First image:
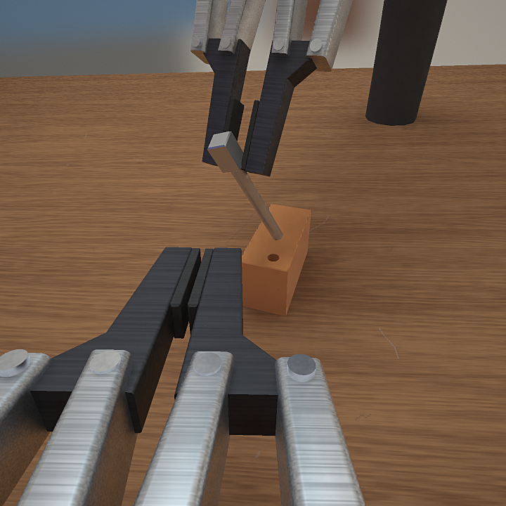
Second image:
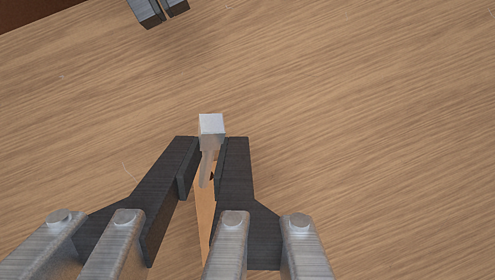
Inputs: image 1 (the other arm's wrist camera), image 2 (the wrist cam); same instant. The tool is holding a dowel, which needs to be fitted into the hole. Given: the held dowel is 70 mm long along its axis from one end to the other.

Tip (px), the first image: (277, 235)
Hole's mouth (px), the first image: (273, 257)
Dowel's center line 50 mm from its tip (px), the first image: (240, 174)
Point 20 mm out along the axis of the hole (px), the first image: (273, 229)
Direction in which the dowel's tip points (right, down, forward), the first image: [0.40, 0.52, 0.76]
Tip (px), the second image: (203, 183)
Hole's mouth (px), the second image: (208, 175)
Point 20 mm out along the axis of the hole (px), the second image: (202, 177)
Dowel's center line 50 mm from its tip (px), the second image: (208, 147)
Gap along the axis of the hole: 0.013 m
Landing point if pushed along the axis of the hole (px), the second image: (207, 181)
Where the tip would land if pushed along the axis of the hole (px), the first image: (277, 253)
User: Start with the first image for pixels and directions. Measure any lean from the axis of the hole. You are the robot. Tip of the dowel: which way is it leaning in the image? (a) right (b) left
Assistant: a
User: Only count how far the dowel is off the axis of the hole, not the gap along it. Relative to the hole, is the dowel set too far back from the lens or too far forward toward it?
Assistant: Too far back from the lens, 4 mm.
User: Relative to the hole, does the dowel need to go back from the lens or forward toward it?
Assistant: Forward toward the lens, 4 mm.
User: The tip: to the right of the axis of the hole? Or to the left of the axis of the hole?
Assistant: Right
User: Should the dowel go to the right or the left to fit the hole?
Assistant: It should go to the left.
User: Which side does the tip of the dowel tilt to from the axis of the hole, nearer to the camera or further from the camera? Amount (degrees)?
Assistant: Further, 18 degrees
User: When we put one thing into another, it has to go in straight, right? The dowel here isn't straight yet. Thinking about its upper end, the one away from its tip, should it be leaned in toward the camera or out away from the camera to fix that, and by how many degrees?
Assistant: Out away from the camera, 18 degrees.
